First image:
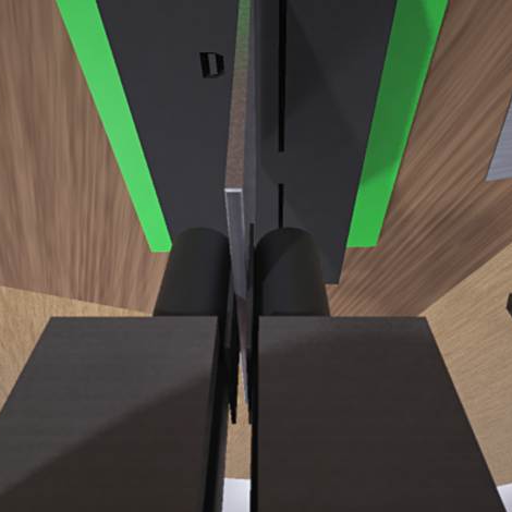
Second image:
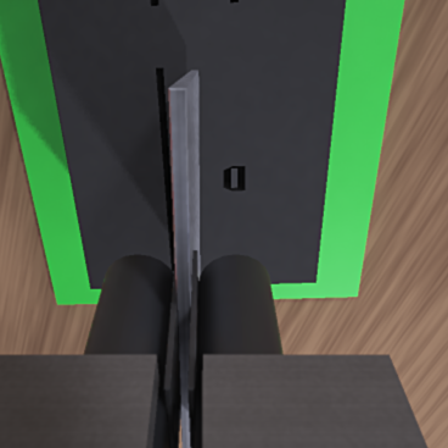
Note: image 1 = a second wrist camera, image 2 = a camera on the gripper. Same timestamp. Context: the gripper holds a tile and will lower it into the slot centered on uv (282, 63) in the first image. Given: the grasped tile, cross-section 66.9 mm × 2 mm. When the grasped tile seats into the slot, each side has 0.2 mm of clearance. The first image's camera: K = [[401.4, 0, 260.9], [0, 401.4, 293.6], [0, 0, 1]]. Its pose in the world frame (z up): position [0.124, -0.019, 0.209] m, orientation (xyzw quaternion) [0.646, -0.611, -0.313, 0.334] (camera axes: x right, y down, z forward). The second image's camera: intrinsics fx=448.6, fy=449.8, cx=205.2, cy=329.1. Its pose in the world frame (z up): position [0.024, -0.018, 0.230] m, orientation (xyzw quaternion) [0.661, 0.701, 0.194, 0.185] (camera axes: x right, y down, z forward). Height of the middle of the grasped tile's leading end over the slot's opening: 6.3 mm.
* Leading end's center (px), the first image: [251, 71]
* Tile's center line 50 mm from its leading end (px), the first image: [248, 171]
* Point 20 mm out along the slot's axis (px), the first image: [284, 95]
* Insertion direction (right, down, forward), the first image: [0.00, -0.81, 0.58]
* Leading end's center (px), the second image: [196, 186]
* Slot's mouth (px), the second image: [167, 180]
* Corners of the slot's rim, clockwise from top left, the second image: [155, 69], [163, 69], [177, 269], [171, 270]
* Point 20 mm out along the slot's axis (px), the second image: [162, 196]
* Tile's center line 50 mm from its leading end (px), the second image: [192, 237]
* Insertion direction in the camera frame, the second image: [0.00, -0.52, 0.86]
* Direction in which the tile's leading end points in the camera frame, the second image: [0.00, -0.52, 0.86]
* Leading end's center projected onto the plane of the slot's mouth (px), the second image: [196, 181]
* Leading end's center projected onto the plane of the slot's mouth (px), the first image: [251, 62]
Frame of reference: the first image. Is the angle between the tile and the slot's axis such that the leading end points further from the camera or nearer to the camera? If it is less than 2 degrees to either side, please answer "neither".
neither
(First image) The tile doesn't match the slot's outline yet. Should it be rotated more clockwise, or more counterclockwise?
It should be rotated more counterclockwise.
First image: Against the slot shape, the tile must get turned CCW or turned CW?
CCW
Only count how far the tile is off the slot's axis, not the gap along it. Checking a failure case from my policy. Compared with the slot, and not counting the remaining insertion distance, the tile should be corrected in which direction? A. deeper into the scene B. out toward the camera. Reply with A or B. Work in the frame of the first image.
A
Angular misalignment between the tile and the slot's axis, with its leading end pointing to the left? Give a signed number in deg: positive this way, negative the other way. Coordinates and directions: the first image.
0
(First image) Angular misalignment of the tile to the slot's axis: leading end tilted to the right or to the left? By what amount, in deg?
0 degrees
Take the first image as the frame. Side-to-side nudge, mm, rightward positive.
10.0 mm
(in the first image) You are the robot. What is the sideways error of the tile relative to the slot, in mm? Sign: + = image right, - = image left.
-10.0 mm
